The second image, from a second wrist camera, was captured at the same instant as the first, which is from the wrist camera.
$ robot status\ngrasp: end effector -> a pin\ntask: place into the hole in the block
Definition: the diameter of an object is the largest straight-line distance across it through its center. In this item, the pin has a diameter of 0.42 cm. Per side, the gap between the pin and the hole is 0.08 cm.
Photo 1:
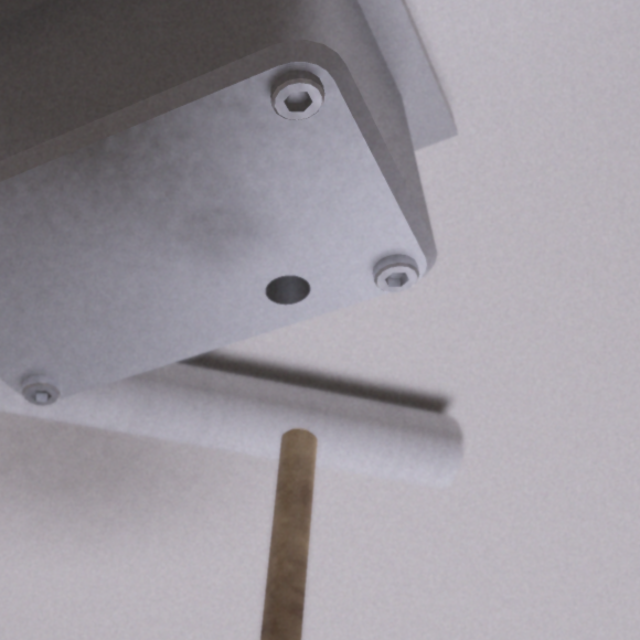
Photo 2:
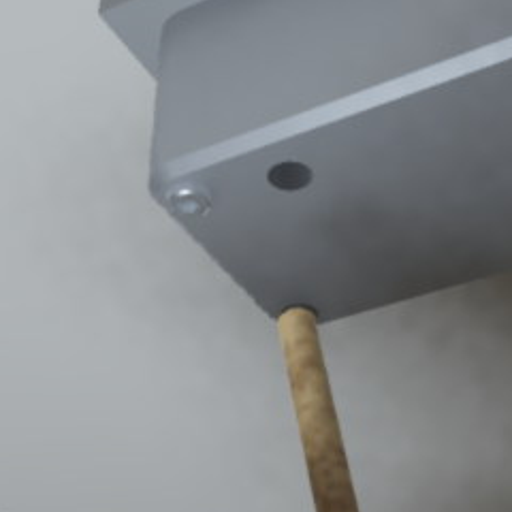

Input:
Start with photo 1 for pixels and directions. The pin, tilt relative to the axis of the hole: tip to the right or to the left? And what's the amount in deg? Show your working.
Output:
Tip at (299,434)
20 mm back along its center line: (284,598)
If it were straight, that would be at (316,597)
The difference has a component of 31.8 px to the left
At about 9.76 px/mm, that's 31.8 / 9.76 = 3.3 mm
Its tail end leans asin(3.3 / 20) = 9° that way, so its tip points to the right
So: 9 degrees right

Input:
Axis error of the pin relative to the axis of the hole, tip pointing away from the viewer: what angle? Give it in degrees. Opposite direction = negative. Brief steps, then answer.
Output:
If it were straight, the pin would be seen about 57° from end-on
It's seen about 58° from end-on
Its tail end leans 58 - 57 = 1° away from the viewer, so its tip points toward the viewer
So: -1

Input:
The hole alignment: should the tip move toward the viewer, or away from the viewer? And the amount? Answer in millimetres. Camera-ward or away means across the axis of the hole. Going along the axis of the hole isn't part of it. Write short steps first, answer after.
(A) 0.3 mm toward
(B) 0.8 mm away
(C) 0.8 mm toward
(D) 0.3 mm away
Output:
Photo 1: tip at (299,434), hole at (287,290)
Photo 2: tip at (294,315), hole at (290,176)
Let g be the gap along the axis, d the offset away from photo 1's camera, and s the offset to the right in photo 1
s ≈ -0.3 mm
In photo 1 it looks 16.6 mm out along the axis: 0.76 g + 0.65 d = 16.6
In photo 2 it looks 15.7 mm out along the axis: 0.77 g - 0.64 d + 0.08 s = 15.7
Solving: g = 21.1 mm, d = 0.8 mm
So: C
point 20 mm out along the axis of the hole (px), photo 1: (301,421)
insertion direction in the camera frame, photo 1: [0.00, -0.76, 0.65]
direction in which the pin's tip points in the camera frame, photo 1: [0.16, -0.77, 0.61]
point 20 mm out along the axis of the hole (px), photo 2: (292,310)
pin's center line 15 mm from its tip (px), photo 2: (320,432)
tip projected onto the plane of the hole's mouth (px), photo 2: (291,172)
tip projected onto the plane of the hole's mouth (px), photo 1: (285,294)

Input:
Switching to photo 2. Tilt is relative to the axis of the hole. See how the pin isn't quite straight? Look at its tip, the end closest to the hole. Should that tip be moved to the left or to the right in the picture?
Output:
Right

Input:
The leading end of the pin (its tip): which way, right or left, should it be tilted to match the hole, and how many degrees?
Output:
Right, 9°
